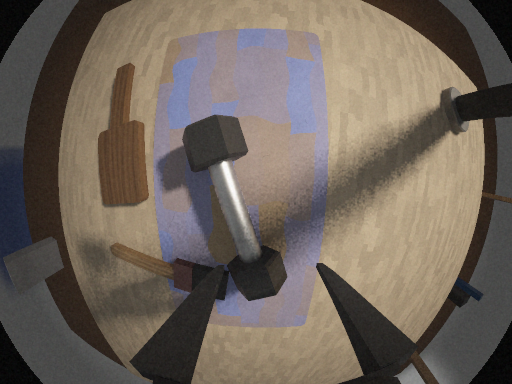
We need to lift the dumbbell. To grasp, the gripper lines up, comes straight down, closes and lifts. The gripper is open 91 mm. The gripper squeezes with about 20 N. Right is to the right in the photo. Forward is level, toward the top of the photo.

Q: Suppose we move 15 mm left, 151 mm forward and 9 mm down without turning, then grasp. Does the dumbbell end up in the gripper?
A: No.

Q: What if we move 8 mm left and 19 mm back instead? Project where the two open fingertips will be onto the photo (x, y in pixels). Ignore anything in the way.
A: (218, 281) and (306, 280)

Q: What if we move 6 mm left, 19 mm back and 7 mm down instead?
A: (221, 277) and (306, 276)

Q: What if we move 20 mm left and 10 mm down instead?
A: (207, 260) and (294, 261)

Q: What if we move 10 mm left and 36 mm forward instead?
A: (211, 233) and (310, 232)

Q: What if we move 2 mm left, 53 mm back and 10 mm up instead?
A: (225, 311) and (309, 309)

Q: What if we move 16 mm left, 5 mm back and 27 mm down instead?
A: (215, 257) and (295, 257)
